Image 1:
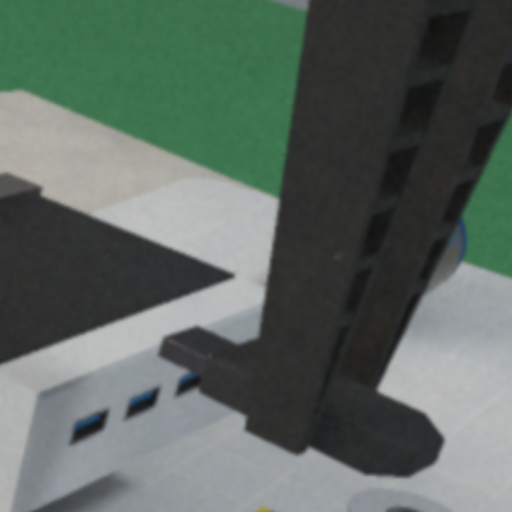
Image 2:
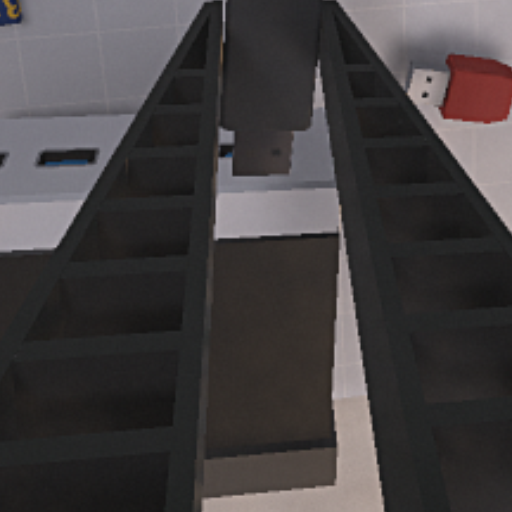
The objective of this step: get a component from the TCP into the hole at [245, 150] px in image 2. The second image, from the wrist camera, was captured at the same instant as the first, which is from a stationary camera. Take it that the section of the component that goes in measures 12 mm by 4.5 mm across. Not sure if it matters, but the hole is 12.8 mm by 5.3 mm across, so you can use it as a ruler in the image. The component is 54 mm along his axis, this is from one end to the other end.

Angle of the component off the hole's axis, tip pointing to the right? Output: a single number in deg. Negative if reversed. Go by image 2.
-3
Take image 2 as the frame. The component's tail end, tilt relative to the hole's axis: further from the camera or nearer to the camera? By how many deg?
0 degrees
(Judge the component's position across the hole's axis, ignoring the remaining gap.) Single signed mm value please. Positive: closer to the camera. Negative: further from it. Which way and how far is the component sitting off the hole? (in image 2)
28
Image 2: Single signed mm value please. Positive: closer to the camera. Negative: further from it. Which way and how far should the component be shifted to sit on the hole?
-28
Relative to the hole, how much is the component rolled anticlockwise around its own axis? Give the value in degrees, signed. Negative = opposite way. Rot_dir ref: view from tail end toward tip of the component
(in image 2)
0
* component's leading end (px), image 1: (177, 340)
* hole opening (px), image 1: (89, 426)
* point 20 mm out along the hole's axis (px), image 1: (167, 465)
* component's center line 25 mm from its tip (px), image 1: (285, 391)
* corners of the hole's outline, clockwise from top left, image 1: (75, 423), (109, 408), (103, 429), (69, 444)
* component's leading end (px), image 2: (260, 169)
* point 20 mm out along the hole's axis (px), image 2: (245, 77)
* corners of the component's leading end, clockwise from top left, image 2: (231, 162), (289, 162), (290, 176), (231, 176)
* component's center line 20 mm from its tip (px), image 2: (267, 84)
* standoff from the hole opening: 16 mm
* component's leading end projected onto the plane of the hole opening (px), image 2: (259, 233)
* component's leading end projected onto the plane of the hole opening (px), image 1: (111, 310)
